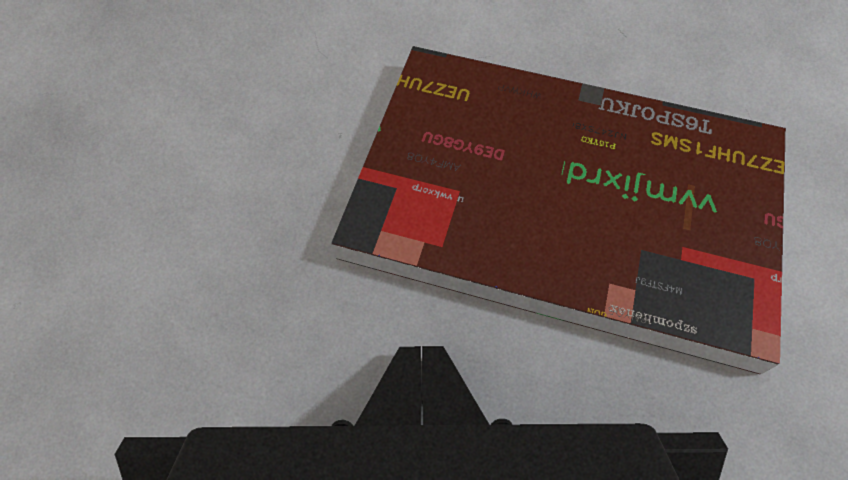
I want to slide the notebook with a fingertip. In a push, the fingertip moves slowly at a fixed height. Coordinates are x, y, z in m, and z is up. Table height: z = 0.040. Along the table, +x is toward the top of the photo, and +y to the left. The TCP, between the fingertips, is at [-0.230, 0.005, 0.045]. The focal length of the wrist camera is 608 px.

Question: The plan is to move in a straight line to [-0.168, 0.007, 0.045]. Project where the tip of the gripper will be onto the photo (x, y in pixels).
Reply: [413, 179]

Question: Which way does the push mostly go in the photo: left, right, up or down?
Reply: up

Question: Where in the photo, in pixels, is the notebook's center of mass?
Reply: [566, 191]

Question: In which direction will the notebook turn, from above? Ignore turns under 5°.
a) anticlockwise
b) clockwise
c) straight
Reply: b

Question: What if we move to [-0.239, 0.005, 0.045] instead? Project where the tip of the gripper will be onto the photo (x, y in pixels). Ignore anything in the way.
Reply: [419, 381]

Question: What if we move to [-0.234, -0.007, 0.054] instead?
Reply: [463, 356]
